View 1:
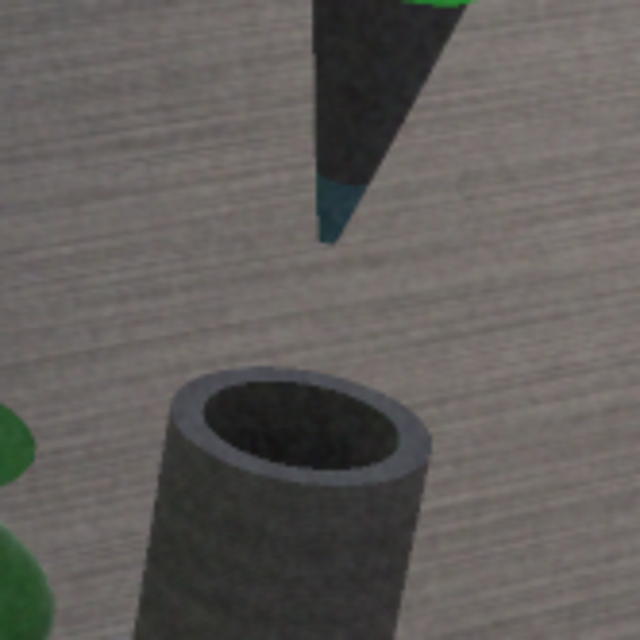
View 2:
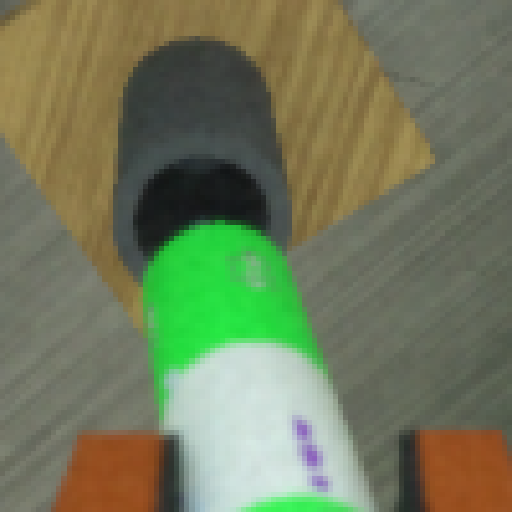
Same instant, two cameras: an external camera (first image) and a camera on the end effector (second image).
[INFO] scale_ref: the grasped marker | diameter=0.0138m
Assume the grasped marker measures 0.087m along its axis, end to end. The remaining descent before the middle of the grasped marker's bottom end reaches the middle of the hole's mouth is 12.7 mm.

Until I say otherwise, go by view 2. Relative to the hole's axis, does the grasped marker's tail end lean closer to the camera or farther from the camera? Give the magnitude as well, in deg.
0°
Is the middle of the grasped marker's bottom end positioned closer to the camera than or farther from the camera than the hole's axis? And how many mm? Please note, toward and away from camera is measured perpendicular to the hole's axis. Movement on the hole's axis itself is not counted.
closer, 3.9 mm
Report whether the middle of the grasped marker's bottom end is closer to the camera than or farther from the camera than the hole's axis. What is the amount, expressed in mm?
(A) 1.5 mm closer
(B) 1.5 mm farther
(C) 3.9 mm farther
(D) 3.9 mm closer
D
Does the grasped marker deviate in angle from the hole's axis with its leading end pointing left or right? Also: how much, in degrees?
left, 4°
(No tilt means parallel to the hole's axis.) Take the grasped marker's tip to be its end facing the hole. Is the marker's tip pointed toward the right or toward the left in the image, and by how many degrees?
Toward the left, 4°
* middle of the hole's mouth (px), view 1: (301, 424)
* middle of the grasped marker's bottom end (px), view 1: (327, 240)
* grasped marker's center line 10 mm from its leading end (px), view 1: (359, 109)
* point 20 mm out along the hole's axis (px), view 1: (347, 165)
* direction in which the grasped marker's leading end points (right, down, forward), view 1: [-0.19, 0.81, 0.56]
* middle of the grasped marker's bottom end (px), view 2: (200, 225)
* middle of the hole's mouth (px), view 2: (202, 221)
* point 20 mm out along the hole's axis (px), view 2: (205, 287)
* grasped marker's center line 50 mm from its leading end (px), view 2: (252, 428)
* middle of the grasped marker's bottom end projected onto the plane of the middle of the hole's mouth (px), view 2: (198, 186)
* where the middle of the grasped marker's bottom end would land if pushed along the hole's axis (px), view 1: (298, 401)
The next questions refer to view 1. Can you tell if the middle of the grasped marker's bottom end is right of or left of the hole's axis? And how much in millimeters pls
left, 0.5 mm
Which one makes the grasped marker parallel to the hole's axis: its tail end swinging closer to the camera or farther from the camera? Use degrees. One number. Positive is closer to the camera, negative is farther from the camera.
+1
